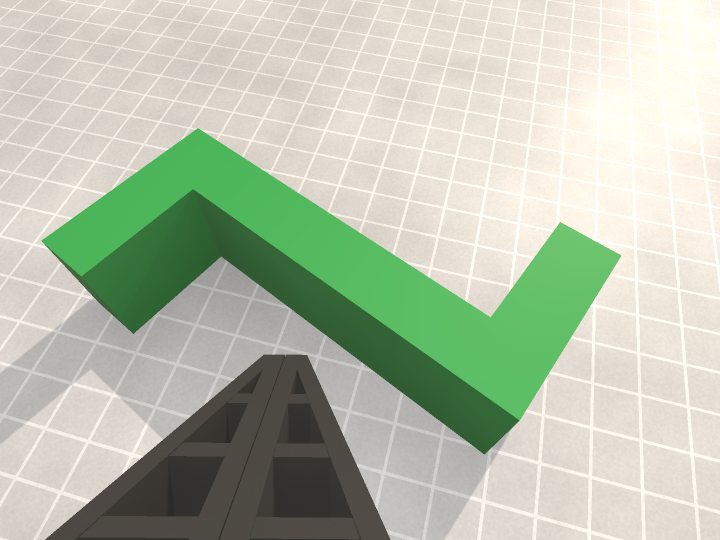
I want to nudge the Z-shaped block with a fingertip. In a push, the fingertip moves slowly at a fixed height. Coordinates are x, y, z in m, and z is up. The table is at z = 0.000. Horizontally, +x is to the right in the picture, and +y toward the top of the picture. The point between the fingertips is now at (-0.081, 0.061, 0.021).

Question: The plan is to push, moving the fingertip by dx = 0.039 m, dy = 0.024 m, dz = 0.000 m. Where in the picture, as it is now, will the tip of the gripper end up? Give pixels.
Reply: (452, 290)

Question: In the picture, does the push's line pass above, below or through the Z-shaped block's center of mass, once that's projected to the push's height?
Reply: Below it

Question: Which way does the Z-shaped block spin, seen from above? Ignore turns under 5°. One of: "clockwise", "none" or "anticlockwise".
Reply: anticlockwise
